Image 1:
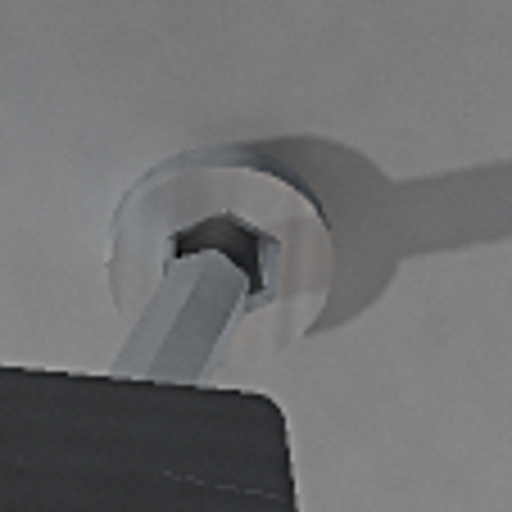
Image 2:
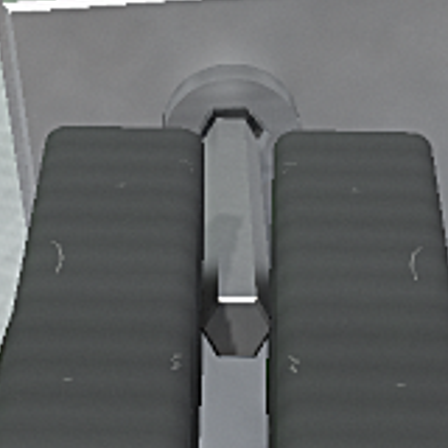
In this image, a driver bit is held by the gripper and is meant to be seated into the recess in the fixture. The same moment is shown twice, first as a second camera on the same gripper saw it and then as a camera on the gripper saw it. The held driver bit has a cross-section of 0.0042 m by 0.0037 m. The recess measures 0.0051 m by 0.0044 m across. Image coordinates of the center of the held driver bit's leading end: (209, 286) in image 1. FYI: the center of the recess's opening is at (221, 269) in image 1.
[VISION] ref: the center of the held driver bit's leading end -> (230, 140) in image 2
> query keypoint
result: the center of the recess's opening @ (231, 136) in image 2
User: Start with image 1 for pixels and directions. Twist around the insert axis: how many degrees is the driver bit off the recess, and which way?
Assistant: 5°, clockwise

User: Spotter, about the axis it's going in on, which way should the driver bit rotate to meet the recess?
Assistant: Counterclockwise

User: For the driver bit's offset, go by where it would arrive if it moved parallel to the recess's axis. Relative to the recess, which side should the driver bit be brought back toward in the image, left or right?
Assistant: Right

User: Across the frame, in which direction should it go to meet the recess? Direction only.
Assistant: right

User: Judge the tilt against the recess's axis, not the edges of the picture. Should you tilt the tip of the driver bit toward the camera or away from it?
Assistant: toward
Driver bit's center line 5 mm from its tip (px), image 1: (184, 333)
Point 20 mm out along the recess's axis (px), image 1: (257, 488)
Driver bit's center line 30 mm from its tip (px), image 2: (235, 273)
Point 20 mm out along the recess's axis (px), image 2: (241, 294)
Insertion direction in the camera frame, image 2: [-0.05, -0.50, 0.86]
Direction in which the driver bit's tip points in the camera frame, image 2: [-0.02, -0.22, 0.98]
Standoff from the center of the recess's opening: 1.5 mm
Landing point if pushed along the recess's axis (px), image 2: (229, 129)
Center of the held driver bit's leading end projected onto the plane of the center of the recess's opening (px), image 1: (207, 271)

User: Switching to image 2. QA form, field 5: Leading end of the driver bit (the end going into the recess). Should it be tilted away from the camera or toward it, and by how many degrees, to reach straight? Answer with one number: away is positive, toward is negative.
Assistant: -17°

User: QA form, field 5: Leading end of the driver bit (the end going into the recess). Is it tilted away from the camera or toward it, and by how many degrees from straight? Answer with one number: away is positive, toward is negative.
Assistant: 17°
